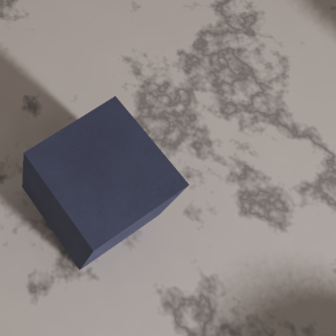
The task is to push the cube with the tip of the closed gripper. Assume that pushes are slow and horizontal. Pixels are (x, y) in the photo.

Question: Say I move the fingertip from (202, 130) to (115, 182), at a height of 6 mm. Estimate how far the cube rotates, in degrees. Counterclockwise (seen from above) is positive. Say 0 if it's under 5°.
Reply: 0
